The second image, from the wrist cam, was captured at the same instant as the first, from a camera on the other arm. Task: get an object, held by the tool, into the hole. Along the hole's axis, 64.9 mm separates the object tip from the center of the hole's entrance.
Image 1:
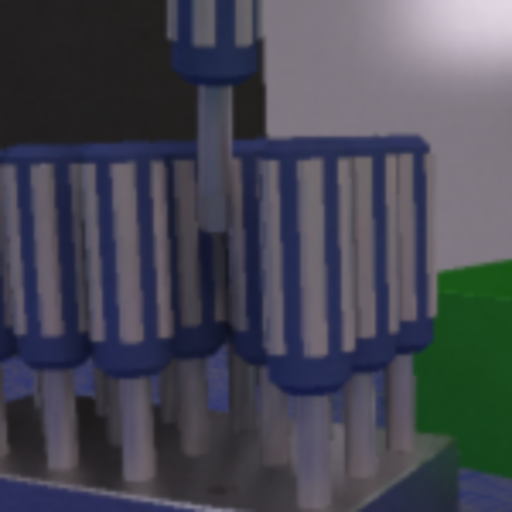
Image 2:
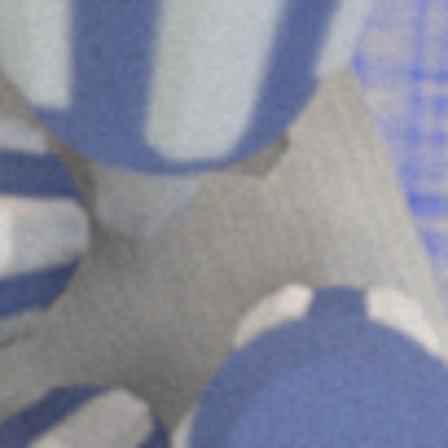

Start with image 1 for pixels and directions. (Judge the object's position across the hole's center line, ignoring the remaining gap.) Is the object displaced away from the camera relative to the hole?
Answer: Yes
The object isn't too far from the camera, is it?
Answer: Yes, it is.
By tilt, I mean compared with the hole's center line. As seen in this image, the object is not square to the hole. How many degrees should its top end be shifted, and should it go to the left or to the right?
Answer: 2 degrees, to the left
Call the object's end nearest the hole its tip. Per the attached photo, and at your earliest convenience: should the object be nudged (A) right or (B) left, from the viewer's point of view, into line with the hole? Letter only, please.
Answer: B
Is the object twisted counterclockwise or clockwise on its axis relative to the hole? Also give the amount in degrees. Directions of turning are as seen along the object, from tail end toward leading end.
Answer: Clockwise, 21°
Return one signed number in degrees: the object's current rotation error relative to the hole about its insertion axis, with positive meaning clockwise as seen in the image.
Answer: 21
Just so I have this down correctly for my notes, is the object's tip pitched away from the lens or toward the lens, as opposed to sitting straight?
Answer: Away
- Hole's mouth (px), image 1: (223, 489)
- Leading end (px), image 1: (215, 228)
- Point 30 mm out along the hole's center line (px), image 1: (218, 372)
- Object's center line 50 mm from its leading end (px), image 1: (215, 27)
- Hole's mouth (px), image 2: (249, 138)
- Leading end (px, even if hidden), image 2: (142, 194)
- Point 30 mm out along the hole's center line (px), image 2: (233, 128)
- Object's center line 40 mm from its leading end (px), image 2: (166, 18)
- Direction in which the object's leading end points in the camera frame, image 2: [-0.01, 0.29, 0.96]
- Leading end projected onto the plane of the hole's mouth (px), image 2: (200, 197)
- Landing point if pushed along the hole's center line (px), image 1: (225, 479)
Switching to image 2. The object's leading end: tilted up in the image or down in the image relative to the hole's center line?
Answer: Down
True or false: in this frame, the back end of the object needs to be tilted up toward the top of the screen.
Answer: False
